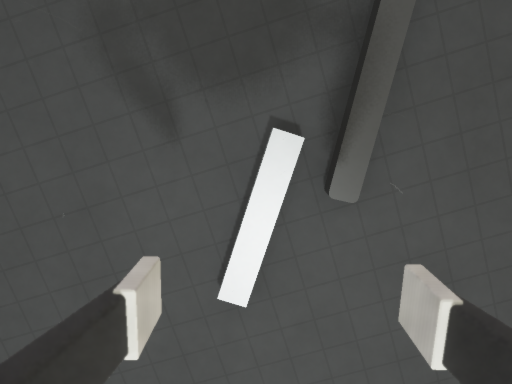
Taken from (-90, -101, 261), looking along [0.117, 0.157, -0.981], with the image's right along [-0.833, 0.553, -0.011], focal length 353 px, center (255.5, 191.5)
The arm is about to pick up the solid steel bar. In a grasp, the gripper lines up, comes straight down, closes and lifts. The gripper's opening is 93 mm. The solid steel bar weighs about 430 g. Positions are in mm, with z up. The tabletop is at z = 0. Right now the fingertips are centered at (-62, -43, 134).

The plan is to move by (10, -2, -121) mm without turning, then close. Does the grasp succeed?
Yes

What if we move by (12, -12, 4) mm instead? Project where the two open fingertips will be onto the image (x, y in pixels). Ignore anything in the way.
(115, 282) and (362, 289)

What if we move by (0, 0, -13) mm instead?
(169, 271) and (388, 278)

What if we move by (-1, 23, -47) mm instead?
(212, 278) and (388, 283)

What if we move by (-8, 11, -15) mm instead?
(200, 280) and (415, 286)

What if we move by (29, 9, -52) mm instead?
(155, 281) and (325, 287)

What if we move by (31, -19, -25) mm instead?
(98, 263) and (300, 269)

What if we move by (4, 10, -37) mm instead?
(186, 272) and (374, 278)

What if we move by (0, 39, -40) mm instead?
(226, 308) and (407, 314)
